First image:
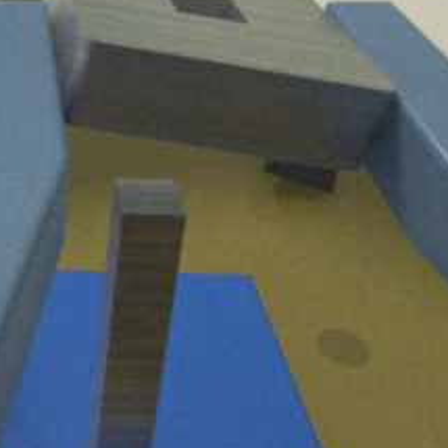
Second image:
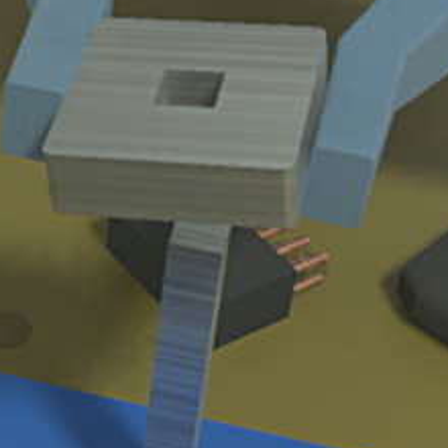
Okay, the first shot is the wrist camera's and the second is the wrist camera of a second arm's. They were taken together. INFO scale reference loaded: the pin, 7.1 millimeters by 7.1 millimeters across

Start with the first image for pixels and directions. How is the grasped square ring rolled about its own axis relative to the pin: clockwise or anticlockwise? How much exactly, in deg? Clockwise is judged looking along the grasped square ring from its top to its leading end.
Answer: 1° anticlockwise
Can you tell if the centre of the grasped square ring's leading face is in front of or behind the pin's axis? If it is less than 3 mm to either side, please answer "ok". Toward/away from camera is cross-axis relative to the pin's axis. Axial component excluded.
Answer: ok
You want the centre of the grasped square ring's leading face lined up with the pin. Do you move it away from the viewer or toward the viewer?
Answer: toward
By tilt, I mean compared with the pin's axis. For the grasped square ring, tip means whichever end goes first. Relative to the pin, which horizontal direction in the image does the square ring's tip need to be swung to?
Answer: Right
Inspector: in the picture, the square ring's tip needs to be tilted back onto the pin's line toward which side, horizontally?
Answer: Right
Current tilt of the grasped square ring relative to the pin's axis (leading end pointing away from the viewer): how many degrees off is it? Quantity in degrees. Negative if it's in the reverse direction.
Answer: -3
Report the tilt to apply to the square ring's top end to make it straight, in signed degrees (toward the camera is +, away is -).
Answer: +3°
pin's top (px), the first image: x=149, y=196
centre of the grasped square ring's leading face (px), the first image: x=180, y=79
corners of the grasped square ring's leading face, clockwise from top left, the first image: x=38, y=5, x=270, y=45, x=364, y=175, x=59, y=125
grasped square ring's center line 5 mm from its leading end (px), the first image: x=193, y=38
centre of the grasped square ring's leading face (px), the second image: x=193, y=148
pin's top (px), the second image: x=200, y=231
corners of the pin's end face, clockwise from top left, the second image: x=179, y=209, x=232, y=220, x=222, y=254, x=168, y=242
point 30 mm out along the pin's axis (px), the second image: x=227, y=40
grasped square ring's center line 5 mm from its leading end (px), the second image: x=191, y=115
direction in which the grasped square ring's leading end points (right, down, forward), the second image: [0.08, 0.78, 0.62]
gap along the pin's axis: 14 mm
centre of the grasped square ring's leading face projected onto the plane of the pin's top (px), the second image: x=182, y=235
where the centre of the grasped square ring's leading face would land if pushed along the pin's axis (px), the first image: x=165, y=188
